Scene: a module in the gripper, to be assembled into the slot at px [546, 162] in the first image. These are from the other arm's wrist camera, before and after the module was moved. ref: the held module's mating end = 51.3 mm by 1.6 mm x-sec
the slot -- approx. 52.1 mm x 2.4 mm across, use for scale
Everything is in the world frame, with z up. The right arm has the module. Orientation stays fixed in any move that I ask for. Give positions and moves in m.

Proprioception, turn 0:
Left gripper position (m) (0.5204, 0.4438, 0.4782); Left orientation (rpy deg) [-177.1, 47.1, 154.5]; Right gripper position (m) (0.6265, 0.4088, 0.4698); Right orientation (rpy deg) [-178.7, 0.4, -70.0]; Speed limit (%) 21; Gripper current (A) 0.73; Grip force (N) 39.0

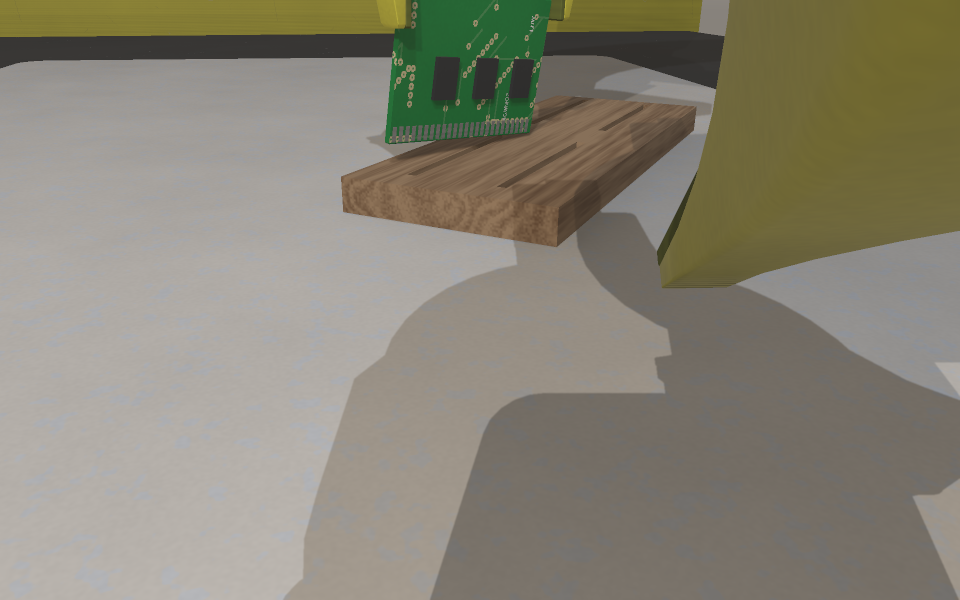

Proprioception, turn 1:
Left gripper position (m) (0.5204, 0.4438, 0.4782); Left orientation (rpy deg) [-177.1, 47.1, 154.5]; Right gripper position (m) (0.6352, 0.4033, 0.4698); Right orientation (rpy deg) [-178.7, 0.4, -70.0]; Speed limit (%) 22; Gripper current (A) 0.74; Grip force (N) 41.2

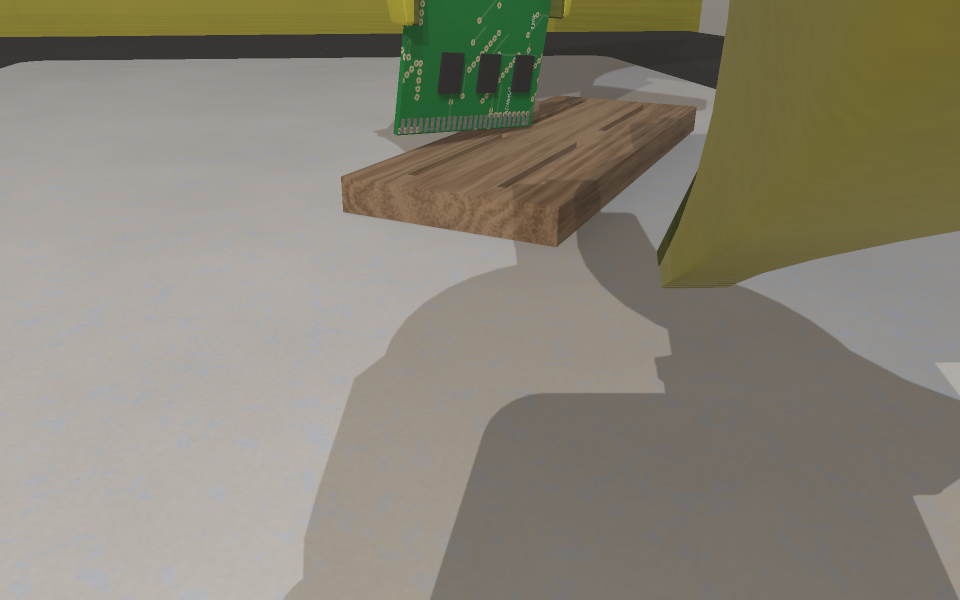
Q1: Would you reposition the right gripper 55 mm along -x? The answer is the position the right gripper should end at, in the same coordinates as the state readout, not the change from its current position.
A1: (0.5802, 0.4033, 0.4698)

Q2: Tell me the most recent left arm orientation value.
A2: [-177.1, 47.1, 154.5]
